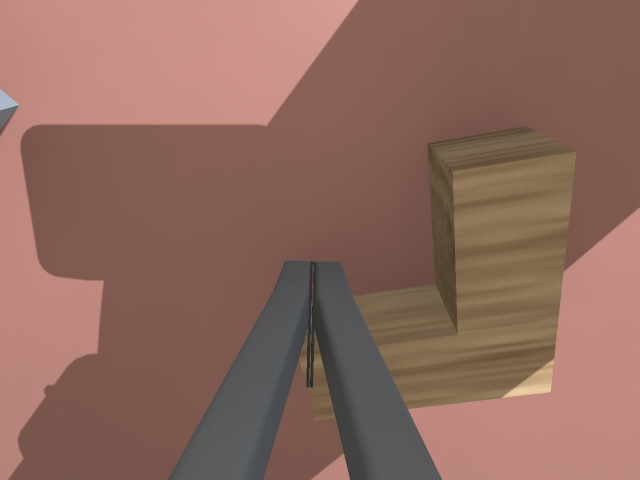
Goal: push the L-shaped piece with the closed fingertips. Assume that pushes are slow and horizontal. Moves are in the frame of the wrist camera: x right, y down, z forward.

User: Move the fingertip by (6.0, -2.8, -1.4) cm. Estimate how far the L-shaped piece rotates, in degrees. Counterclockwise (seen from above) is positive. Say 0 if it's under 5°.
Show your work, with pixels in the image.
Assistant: The push goes from (312, 280) to (535, 182).
In the image, it goes mostly right.
The center of mass is at (445, 303).
The push's line passes above the center of mass.
Pushing right, above the center of mass, turns it clockwise.
Answer: -34
